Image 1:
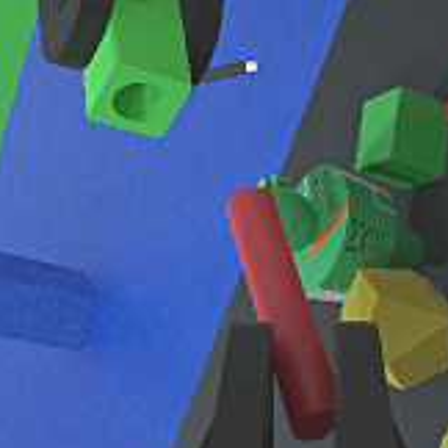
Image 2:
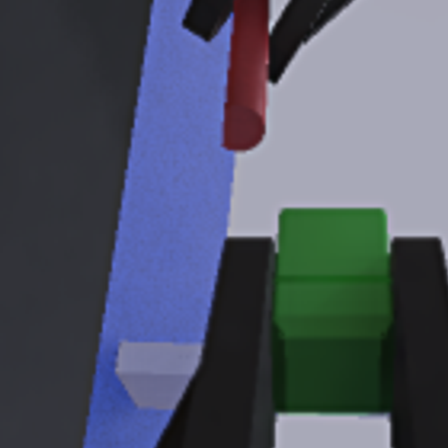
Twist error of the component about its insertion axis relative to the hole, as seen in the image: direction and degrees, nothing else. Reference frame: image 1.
counterclockwise 7°
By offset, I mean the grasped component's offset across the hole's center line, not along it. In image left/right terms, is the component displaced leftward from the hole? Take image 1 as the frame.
No
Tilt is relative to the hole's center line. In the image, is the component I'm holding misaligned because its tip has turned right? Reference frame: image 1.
No
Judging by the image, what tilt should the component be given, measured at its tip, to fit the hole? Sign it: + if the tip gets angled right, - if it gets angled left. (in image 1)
5°
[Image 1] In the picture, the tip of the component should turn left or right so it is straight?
right
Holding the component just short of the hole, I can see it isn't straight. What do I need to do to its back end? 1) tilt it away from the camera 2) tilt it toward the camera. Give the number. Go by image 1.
1
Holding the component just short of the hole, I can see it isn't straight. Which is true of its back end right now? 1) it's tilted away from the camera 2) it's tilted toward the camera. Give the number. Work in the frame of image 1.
2
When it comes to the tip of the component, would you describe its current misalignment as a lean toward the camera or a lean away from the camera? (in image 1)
Away
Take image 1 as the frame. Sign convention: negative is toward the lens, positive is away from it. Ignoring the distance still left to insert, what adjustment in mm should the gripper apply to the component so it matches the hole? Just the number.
-1
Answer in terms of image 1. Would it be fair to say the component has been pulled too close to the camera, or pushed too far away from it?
pushed
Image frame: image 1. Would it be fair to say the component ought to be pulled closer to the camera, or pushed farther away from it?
pulled
